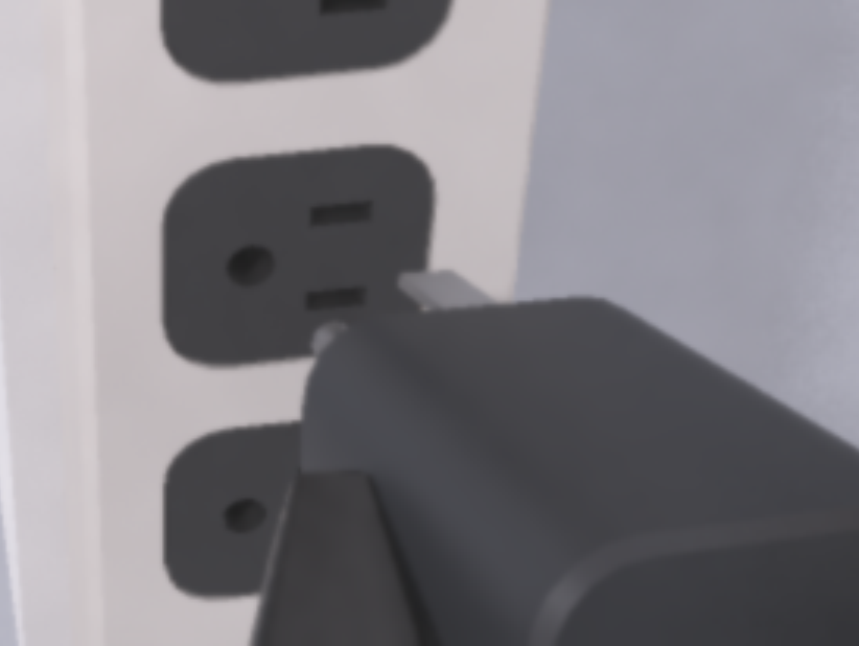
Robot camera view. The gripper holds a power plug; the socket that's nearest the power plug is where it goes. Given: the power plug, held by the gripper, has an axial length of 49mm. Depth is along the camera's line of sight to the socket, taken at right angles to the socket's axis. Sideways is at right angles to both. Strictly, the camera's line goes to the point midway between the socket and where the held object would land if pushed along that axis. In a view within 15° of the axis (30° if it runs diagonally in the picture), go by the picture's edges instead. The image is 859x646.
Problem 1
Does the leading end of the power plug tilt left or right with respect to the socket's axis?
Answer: Left
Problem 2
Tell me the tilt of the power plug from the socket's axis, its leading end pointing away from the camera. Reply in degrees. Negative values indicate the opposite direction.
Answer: 10
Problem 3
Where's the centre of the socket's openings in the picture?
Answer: (297, 261)
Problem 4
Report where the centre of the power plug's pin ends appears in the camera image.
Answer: (379, 335)
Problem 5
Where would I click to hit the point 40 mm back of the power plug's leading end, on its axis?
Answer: (669, 595)
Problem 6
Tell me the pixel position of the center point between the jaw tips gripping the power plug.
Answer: (583, 504)
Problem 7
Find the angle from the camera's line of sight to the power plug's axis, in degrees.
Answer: 39°
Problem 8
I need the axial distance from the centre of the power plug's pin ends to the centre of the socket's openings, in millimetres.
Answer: 13.8 mm
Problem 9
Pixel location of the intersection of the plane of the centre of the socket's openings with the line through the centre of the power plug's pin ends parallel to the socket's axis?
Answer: (330, 256)
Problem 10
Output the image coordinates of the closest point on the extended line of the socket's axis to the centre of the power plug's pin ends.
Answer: (343, 341)
